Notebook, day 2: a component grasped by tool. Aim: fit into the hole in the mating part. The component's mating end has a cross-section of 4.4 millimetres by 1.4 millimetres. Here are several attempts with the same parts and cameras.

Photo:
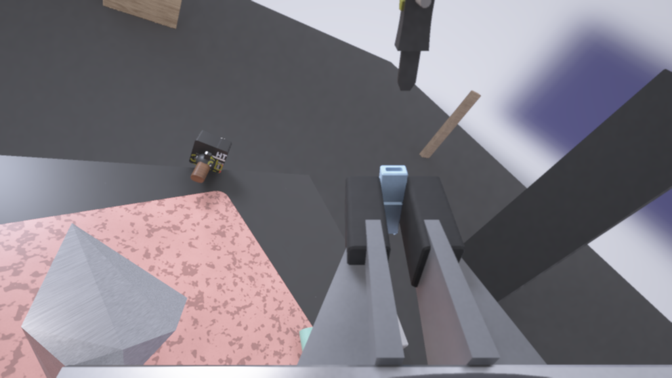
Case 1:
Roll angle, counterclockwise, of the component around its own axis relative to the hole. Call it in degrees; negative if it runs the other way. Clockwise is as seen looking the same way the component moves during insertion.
0
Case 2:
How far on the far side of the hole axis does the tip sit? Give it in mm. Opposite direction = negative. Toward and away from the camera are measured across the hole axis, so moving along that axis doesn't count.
0.0
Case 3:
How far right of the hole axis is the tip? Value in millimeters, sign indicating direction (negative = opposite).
0.0

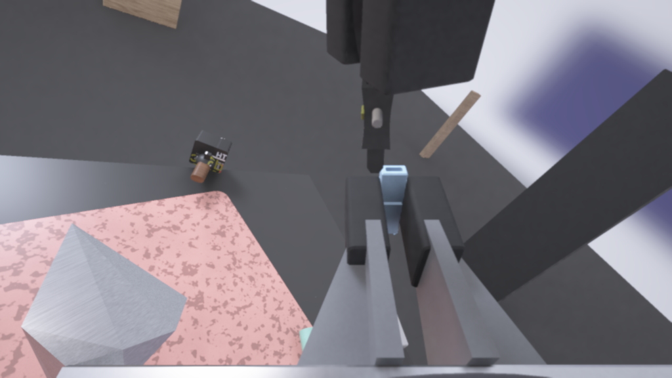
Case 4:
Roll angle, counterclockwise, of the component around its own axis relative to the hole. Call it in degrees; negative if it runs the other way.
-6
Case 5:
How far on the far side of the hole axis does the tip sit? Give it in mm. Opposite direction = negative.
-7.3
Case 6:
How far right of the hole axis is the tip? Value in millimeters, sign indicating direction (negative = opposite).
-5.2

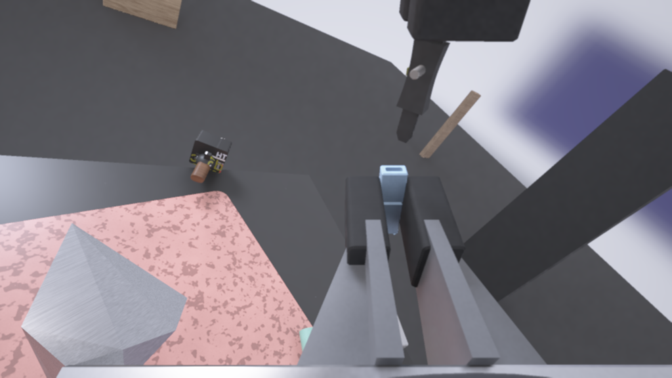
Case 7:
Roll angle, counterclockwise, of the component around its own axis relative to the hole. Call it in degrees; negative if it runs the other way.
-32
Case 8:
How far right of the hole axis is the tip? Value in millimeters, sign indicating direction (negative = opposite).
1.2

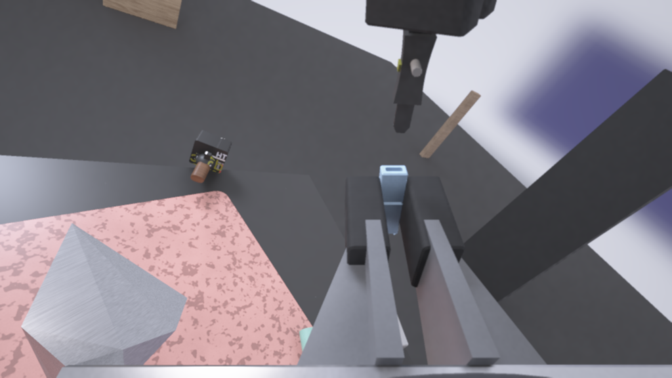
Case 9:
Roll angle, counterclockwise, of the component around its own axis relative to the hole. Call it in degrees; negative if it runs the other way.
-5
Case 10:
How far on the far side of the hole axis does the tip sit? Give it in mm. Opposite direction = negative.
2.1
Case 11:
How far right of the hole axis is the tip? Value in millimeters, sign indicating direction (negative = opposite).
0.2

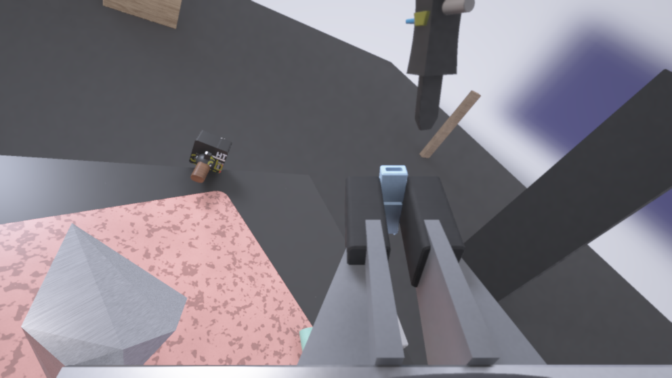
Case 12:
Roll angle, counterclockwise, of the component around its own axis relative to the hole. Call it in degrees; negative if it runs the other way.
23
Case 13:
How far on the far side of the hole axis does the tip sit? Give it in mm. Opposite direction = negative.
-21.2
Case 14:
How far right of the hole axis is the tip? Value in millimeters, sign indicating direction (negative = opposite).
5.4

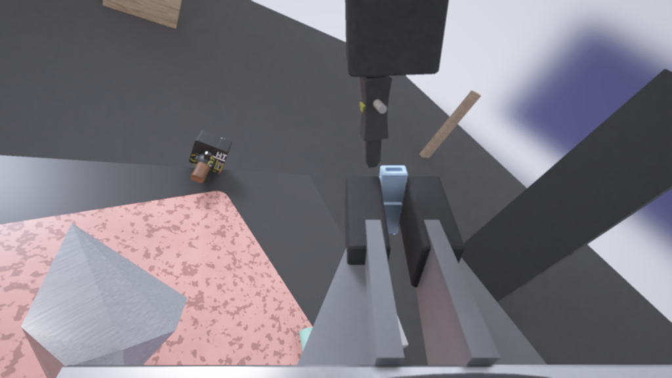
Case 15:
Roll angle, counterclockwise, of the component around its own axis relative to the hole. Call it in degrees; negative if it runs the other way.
11
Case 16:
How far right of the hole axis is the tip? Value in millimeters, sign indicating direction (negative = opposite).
-6.3

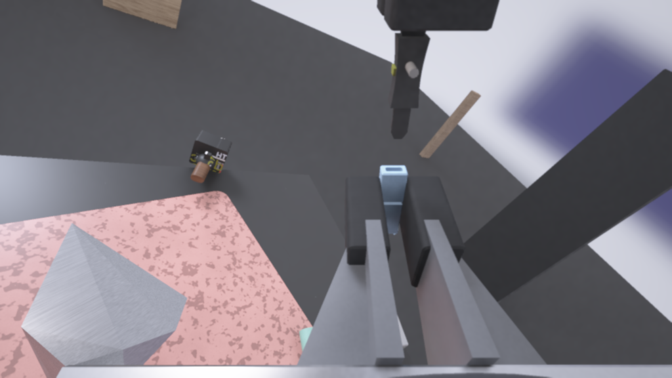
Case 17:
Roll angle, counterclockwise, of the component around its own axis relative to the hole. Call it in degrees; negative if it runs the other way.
0
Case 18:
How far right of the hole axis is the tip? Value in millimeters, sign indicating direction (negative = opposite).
-0.1

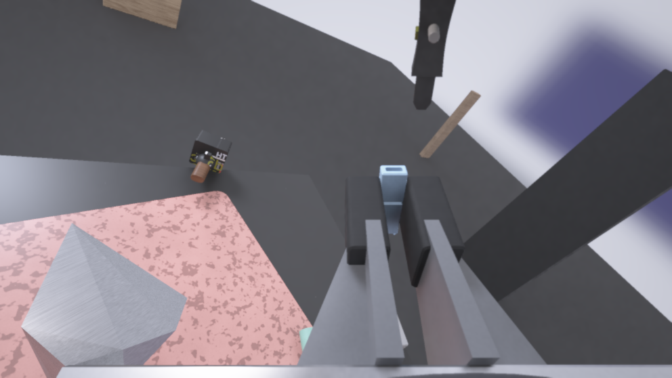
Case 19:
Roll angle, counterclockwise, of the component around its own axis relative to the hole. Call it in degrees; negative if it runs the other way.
-11
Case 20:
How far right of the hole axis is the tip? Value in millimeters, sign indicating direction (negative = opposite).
4.6
